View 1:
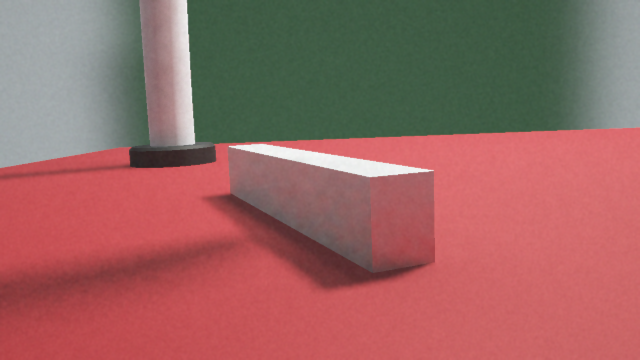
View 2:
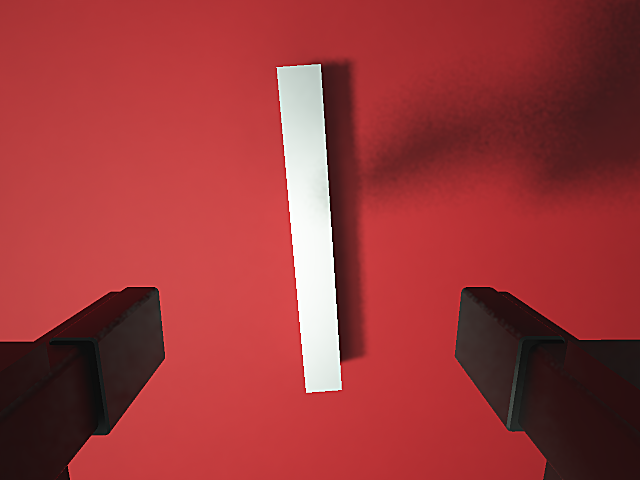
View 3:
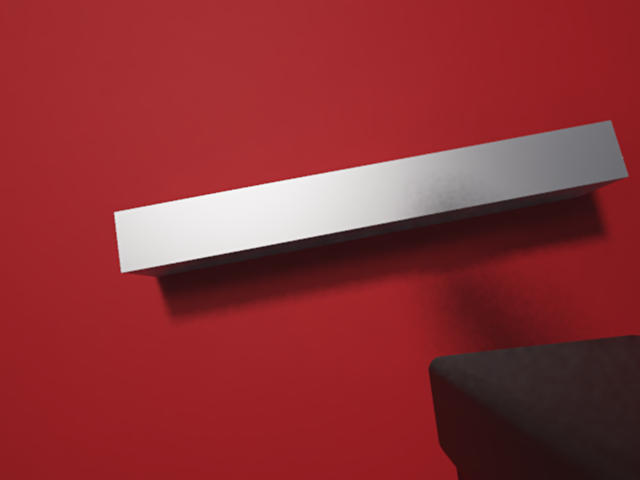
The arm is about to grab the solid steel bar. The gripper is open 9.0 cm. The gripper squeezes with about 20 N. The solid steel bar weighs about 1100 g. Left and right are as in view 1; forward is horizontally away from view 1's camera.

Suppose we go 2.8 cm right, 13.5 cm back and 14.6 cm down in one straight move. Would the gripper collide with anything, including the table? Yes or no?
Yes
